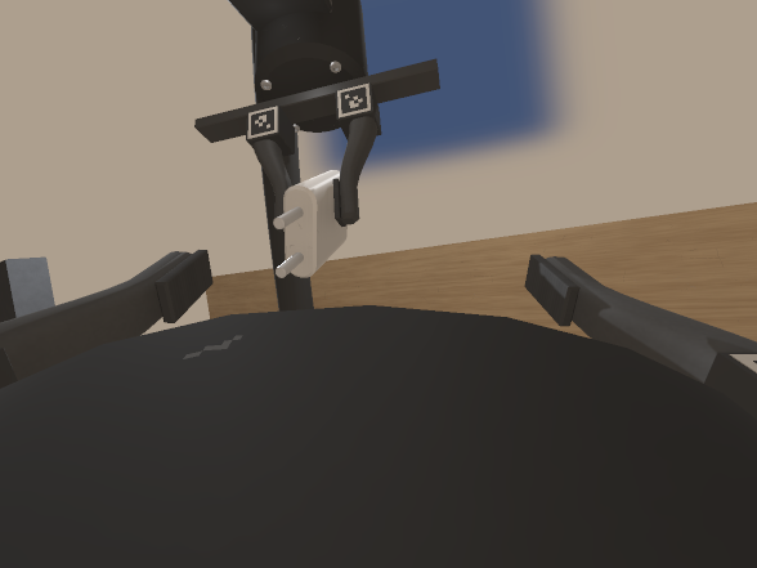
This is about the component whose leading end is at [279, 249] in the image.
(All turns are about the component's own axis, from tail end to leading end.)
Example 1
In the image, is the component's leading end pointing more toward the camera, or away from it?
toward

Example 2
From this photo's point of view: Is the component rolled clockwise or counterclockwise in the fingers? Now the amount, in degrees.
clockwise, 17 degrees
